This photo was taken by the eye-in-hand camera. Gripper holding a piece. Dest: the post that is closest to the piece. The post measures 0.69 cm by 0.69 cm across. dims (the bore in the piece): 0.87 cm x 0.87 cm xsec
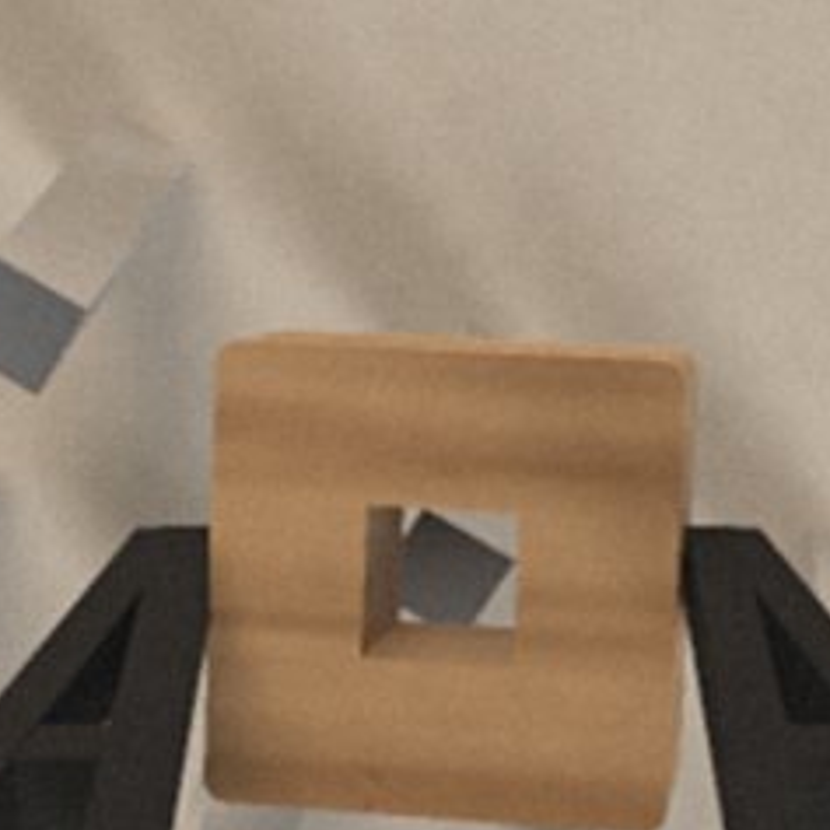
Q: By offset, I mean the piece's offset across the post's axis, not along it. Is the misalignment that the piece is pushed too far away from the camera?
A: No
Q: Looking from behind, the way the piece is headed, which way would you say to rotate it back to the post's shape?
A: Clockwise.
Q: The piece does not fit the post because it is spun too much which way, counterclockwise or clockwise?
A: counterclockwise
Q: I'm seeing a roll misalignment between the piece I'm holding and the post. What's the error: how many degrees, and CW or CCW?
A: 31° CCW
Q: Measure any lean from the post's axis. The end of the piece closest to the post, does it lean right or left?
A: It leans right.
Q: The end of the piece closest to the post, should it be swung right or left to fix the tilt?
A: It should be swung left.
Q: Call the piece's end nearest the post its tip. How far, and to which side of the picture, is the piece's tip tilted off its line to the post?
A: 7° to the right
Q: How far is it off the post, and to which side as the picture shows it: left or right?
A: 1.6 mm to the right
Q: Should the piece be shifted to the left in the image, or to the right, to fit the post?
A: It should be shifted to the left.
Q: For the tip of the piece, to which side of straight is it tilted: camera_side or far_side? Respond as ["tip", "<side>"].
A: ["tip", "far_side"]
